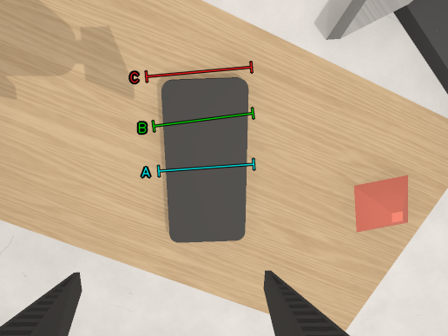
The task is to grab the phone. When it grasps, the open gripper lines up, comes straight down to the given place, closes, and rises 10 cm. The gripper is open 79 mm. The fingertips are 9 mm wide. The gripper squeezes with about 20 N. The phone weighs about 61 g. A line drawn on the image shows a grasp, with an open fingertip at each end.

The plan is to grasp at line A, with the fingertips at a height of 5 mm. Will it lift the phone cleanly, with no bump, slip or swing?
Yes
